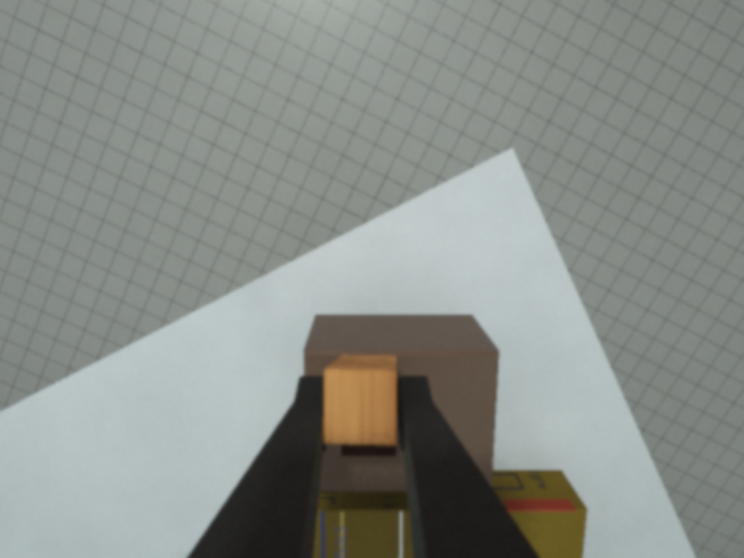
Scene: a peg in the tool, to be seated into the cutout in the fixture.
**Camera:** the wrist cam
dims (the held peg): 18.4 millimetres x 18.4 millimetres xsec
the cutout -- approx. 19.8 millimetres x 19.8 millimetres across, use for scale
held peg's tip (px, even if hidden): [369, 382]
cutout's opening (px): [368, 431]
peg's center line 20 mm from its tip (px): [365, 392]
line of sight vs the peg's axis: 9°
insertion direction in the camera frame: [0.00, -0.19, 0.98]
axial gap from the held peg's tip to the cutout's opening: 4.3 mm
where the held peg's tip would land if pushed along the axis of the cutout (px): [369, 377]
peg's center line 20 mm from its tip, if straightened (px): [370, 411]
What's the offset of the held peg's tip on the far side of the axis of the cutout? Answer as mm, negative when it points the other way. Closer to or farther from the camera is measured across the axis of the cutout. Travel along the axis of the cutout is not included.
-20.5
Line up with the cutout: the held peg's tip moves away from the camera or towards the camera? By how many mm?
20.5 mm away
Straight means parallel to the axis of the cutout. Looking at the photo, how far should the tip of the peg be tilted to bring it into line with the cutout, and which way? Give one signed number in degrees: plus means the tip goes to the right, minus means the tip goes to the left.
-3°
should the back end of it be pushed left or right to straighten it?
right
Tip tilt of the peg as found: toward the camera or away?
As found, the tip is tilted 17° away from the camera.
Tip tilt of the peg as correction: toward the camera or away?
As correction, the tip should be tilted 17° toward the camera.
